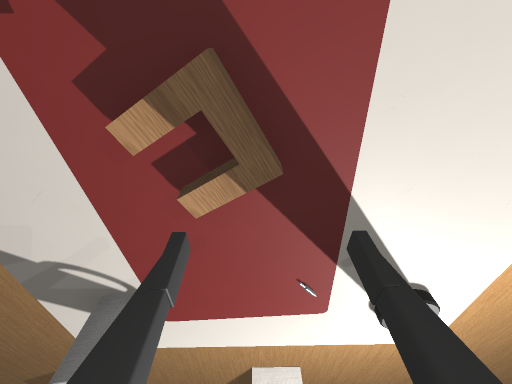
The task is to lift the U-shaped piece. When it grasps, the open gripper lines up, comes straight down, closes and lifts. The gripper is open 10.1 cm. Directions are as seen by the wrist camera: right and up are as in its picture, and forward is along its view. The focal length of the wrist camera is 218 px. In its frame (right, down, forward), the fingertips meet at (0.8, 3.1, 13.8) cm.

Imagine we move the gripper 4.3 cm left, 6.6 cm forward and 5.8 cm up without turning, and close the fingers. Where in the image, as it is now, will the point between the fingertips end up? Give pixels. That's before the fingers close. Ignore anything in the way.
(219, 162)

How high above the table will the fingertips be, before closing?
0.5 cm

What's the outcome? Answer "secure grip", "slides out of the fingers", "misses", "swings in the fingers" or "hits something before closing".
hits something before closing

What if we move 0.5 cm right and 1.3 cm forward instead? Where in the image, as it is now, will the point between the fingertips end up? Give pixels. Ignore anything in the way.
(275, 236)
